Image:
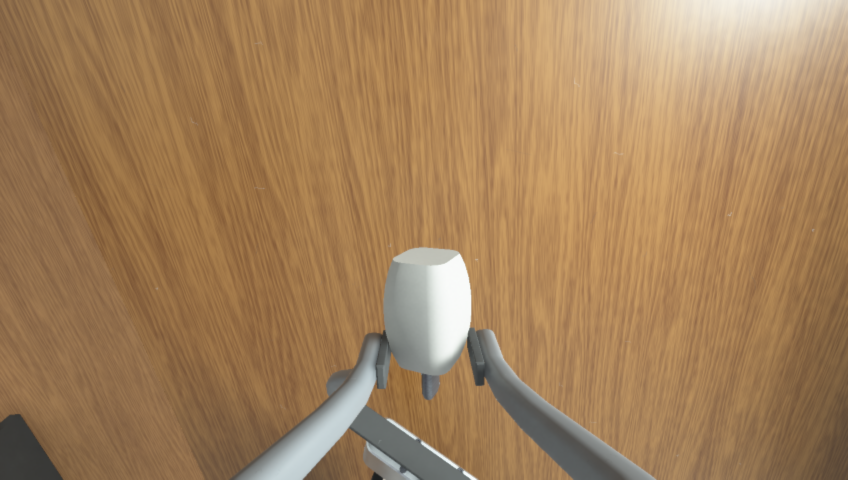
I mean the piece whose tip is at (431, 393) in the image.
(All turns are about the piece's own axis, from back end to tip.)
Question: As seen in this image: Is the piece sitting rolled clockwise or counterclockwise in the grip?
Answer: clockwise
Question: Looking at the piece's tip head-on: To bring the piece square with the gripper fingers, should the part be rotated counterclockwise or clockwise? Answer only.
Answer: clockwise
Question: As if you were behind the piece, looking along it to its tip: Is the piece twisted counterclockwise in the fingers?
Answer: no
